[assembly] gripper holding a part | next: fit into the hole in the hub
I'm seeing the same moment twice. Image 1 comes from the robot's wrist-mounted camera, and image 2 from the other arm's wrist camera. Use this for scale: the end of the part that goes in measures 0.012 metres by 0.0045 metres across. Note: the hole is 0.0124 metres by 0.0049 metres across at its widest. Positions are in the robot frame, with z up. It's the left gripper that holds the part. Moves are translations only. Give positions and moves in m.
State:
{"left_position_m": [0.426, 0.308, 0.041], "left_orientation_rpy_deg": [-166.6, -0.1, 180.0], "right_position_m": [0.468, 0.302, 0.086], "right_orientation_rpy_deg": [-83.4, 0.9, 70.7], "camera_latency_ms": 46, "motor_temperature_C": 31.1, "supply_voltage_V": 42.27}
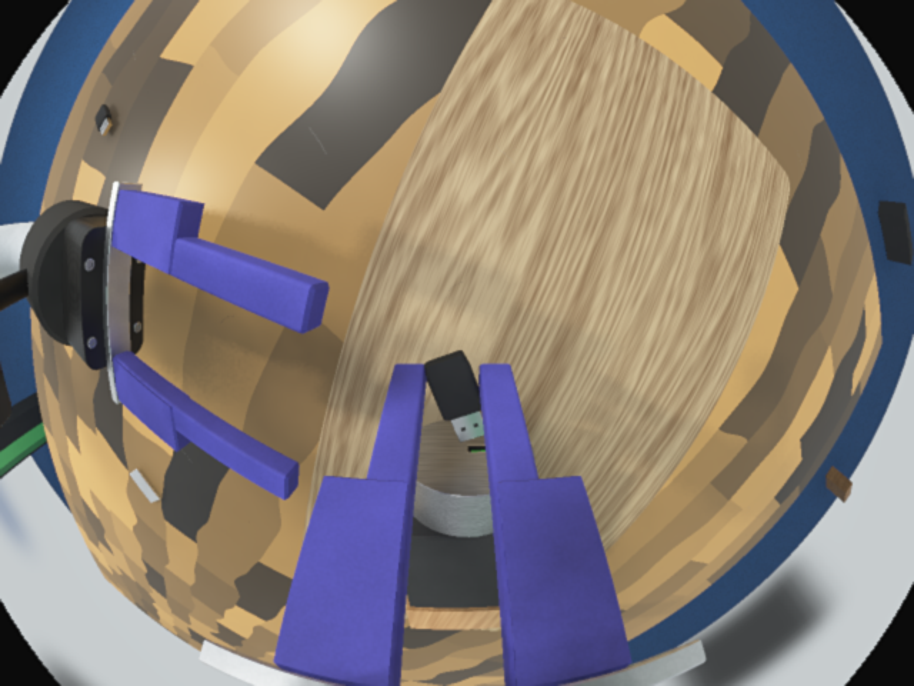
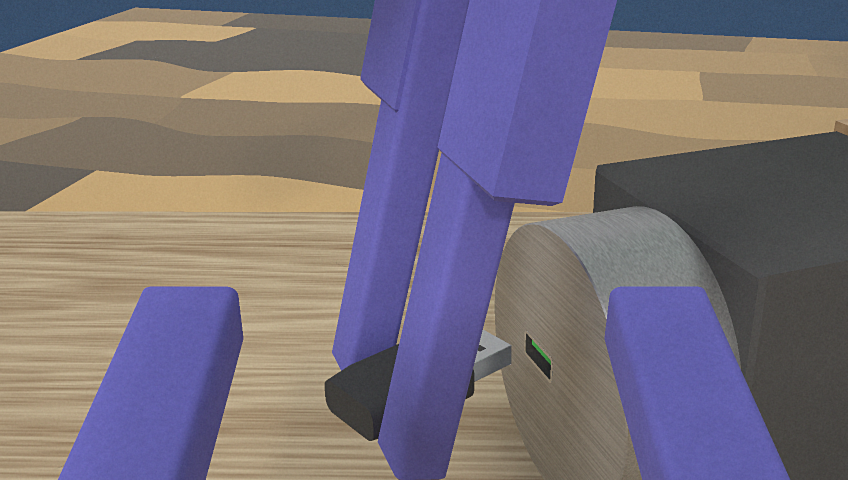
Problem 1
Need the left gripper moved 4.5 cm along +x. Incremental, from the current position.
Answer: [0.045, 0.000, 0.000]
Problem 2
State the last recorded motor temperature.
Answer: 31.1 C
